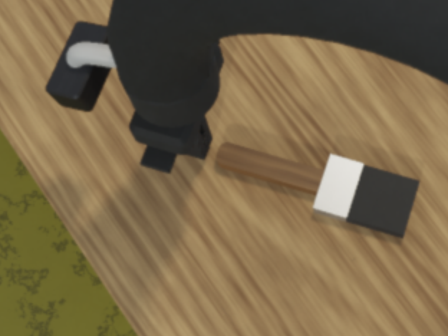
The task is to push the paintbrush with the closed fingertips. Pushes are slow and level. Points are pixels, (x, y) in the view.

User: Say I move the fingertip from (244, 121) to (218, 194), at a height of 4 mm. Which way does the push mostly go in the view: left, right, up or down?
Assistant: down

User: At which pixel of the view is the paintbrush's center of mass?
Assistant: (330, 185)

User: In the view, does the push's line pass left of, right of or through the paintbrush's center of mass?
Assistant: Left of it

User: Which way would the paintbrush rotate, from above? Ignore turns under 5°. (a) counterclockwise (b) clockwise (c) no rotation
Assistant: a
